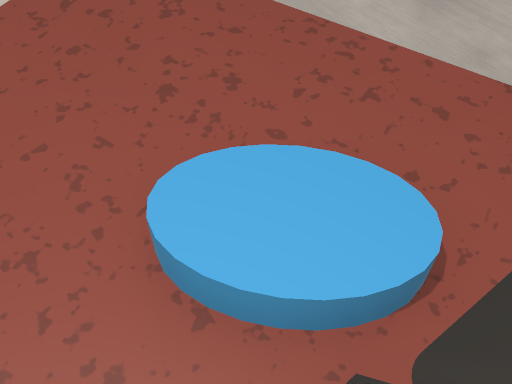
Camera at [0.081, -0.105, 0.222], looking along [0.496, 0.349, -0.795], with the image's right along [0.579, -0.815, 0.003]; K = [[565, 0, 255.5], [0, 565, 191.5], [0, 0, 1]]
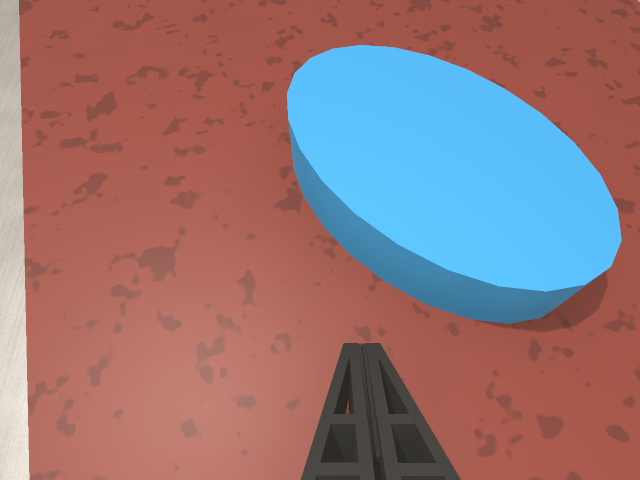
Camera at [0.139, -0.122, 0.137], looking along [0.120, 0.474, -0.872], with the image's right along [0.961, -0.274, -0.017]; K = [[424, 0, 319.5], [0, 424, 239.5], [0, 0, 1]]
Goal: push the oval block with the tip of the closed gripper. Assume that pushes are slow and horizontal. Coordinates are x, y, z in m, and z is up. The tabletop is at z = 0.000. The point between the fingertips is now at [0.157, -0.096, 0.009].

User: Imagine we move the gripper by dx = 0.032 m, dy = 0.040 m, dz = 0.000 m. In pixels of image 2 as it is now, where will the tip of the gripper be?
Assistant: [410, 225]

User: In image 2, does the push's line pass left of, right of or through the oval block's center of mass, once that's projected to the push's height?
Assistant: Through it

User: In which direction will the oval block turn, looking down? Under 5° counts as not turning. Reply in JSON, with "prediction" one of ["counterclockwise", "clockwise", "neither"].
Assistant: {"prediction": "neither"}

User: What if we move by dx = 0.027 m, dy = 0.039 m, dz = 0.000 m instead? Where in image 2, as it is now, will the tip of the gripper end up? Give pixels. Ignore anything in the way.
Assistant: [398, 231]

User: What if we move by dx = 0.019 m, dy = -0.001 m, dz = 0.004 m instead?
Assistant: [423, 345]
